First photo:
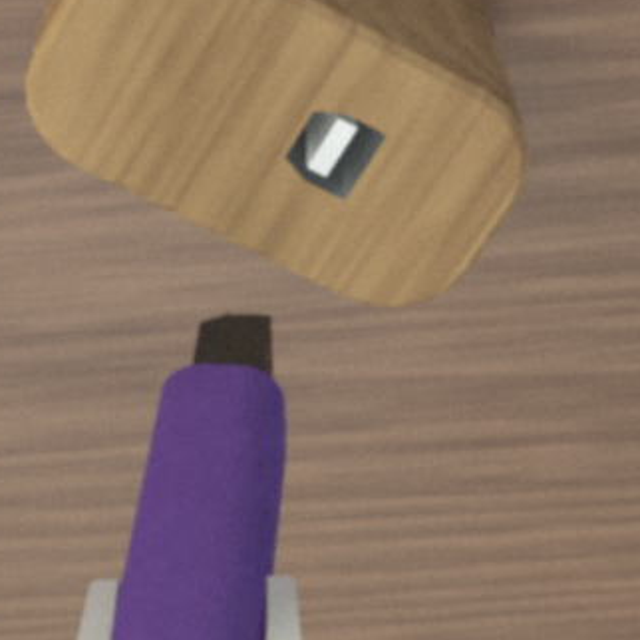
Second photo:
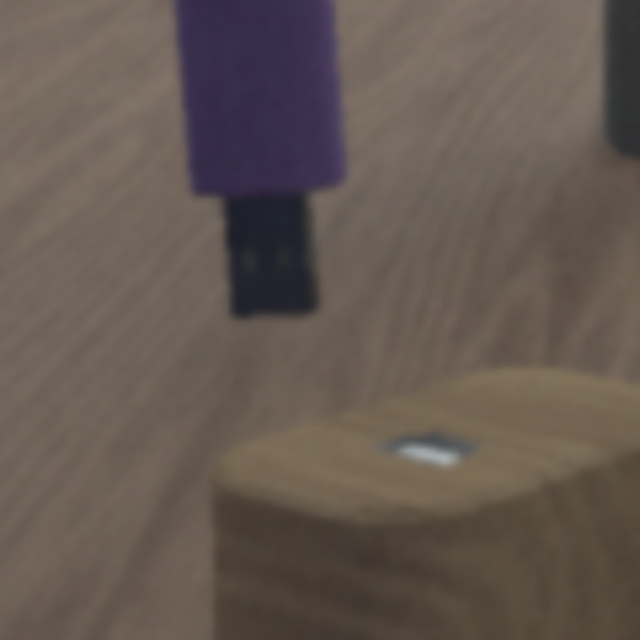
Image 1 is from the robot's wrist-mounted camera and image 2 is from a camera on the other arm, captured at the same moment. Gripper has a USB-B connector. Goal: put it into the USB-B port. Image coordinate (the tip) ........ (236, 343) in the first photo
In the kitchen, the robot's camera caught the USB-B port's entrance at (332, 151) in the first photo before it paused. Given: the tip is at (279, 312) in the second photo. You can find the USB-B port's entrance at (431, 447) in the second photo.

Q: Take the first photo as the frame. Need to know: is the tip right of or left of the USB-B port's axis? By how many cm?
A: 1.0 cm left
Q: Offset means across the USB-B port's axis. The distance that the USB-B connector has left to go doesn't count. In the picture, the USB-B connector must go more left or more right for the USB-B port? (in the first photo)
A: More right
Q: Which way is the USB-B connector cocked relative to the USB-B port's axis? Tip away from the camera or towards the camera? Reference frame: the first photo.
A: towards
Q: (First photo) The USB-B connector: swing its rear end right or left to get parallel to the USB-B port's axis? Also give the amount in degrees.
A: 5° right
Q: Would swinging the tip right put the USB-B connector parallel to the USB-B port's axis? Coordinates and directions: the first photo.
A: no
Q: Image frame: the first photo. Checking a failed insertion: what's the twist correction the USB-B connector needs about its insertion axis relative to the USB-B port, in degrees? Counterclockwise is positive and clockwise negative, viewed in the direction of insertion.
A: -31°
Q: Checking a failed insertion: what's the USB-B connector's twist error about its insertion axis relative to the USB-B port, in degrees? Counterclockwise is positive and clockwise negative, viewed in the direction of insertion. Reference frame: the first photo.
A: 31°
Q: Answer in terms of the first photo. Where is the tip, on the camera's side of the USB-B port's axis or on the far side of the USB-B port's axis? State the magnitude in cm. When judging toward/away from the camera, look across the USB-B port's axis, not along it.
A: 1.7 cm to the far side
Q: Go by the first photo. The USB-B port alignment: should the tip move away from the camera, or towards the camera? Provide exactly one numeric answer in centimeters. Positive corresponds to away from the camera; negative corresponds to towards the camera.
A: -1.7
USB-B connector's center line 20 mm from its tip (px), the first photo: (215, 478)
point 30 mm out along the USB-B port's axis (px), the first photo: (345, 303)
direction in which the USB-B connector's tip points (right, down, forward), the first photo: [0.09, -0.50, 0.86]
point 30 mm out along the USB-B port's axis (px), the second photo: (434, 132)
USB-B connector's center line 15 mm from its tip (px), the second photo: (267, 158)
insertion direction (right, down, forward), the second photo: [0.00, 0.96, 0.26]
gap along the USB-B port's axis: 1.0 cm
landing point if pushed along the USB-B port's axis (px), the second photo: (280, 408)
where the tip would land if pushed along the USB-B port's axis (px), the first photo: (237, 294)
